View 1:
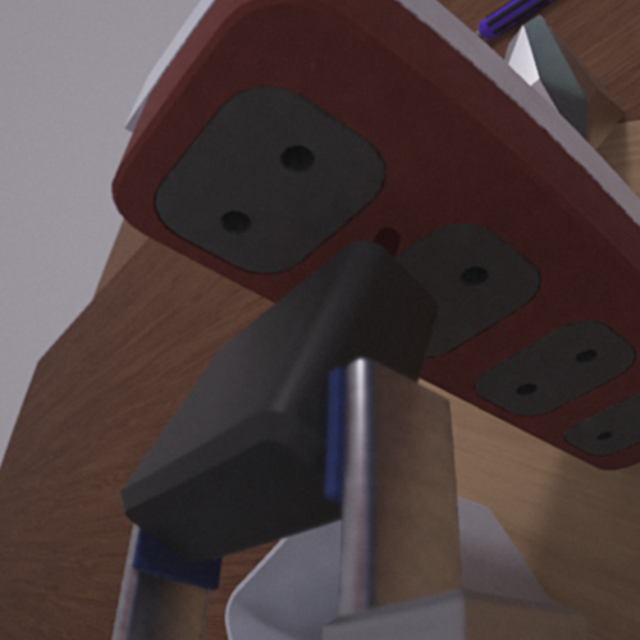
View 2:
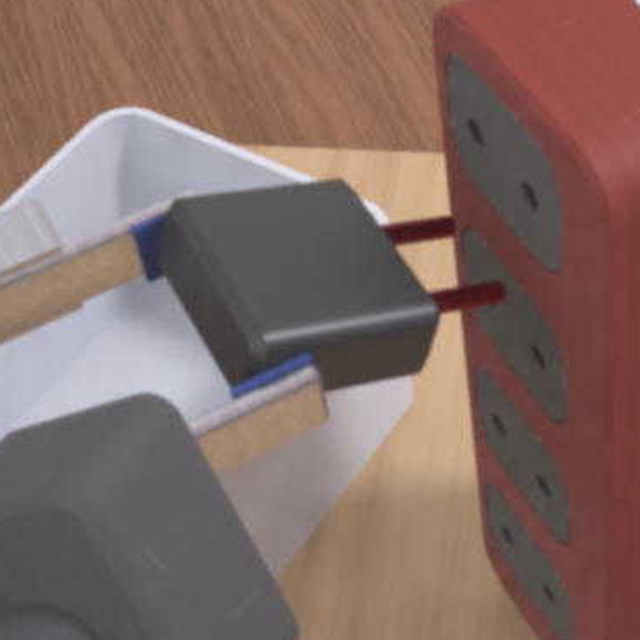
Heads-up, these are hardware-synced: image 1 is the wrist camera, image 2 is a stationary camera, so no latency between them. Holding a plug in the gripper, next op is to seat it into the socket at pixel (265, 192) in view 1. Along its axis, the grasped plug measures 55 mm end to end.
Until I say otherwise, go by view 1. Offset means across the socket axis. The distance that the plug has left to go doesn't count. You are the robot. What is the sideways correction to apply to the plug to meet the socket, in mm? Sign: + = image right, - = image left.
-16.1 mm

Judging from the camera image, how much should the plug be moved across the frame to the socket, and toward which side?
16.1 mm toward the left

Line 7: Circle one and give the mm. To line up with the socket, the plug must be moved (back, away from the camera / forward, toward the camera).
Forward, toward the camera, 9.3 mm

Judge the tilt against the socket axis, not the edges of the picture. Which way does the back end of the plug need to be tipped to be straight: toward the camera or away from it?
The back end needs to be tipped away from the camera.

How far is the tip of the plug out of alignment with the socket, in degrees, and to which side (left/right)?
17.2 degrees, right

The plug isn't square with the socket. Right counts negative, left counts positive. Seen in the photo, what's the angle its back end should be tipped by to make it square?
-17.2°

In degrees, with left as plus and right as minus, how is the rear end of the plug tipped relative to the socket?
+17.2°
